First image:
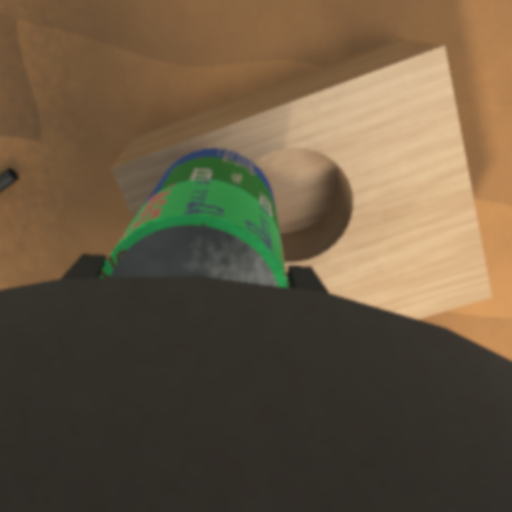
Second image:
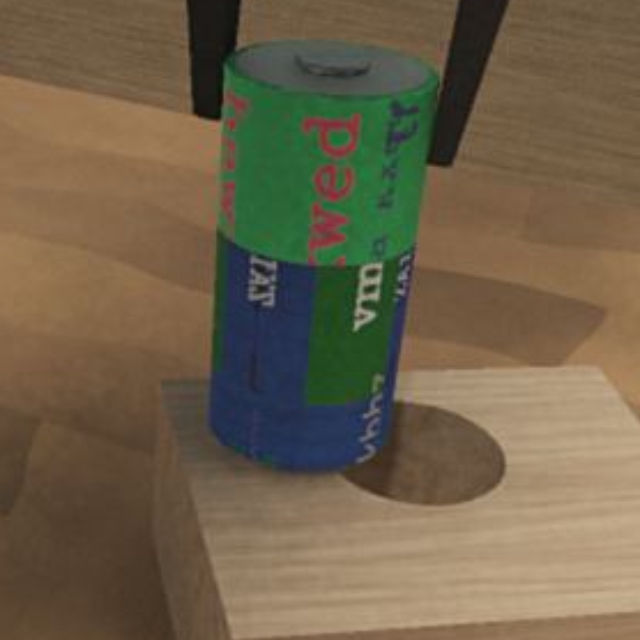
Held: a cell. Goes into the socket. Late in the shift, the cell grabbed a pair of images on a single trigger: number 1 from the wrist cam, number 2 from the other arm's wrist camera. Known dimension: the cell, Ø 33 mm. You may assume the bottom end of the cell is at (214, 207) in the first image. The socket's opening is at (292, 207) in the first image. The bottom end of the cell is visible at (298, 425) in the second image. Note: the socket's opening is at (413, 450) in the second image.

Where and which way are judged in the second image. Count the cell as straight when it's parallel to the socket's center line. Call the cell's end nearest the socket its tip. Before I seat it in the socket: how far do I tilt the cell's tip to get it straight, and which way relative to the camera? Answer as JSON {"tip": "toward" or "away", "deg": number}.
{"tip": "away", "deg": 3.6}
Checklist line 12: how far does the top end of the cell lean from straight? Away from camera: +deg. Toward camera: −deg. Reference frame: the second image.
3.6°
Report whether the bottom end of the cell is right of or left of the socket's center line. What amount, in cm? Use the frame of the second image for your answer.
2.16 cm left
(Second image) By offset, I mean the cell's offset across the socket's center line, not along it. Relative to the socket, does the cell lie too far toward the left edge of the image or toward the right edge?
It lies too far toward the left edge.
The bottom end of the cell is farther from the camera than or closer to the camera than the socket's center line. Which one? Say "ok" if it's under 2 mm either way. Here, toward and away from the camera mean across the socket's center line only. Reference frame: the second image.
ok
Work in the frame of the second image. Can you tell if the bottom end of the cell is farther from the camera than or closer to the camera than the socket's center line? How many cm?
0.04 cm farther
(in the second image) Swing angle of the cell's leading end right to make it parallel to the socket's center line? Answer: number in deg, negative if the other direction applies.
-2.0
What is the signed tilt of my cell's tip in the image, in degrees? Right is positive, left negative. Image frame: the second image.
2.0°
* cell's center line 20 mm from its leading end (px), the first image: (209, 230)
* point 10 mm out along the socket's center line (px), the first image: (296, 220)
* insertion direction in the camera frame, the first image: [0.01, -0.40, 0.91]
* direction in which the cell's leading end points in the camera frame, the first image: [0.04, -0.35, 0.94]
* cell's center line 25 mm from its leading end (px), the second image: (310, 294)
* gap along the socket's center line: 0.12 cm
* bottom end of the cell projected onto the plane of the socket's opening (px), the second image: (297, 431)
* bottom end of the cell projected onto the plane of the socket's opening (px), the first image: (214, 206)
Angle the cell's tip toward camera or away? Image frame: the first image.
toward
